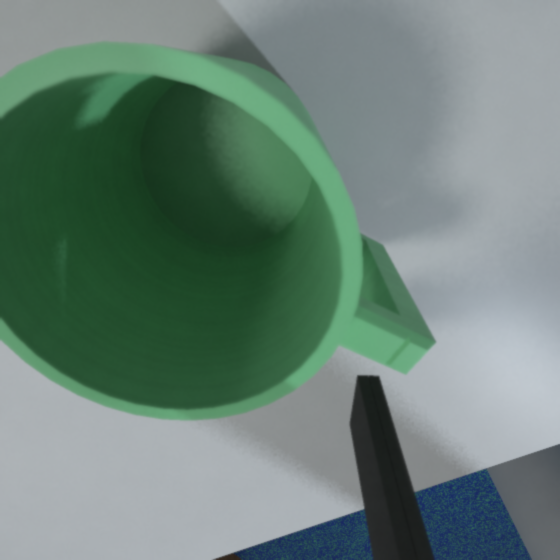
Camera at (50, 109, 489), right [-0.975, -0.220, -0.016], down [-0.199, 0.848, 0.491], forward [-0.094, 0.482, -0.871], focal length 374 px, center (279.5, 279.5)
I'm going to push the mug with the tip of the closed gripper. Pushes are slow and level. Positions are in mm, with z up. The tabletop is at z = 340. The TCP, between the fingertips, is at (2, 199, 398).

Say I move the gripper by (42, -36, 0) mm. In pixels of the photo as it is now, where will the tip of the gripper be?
(262, 286)

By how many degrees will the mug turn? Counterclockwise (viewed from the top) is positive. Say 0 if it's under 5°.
0
